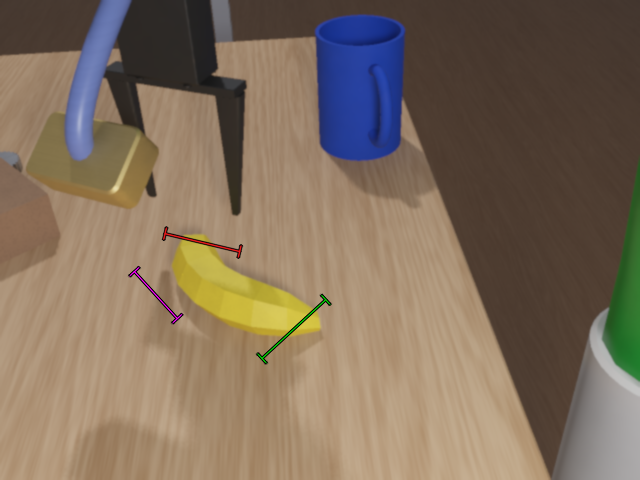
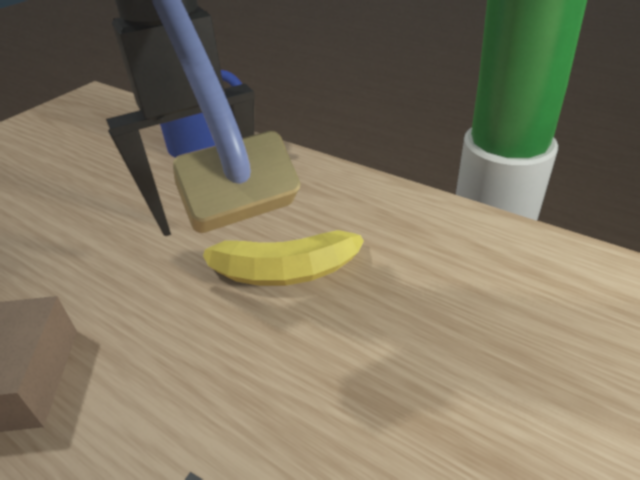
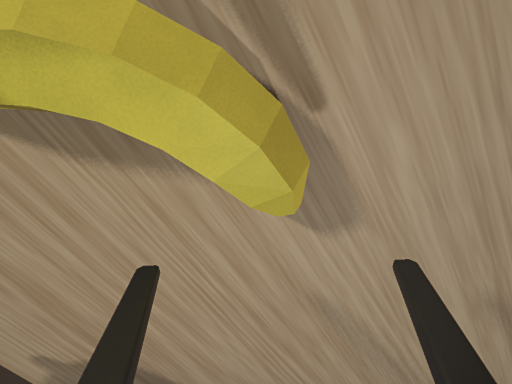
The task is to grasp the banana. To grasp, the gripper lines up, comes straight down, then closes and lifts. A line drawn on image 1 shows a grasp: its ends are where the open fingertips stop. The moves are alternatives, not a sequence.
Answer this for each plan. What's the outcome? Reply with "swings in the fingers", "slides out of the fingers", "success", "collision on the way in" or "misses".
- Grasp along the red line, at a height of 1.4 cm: slides out of the fingers
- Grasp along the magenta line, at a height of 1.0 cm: misses
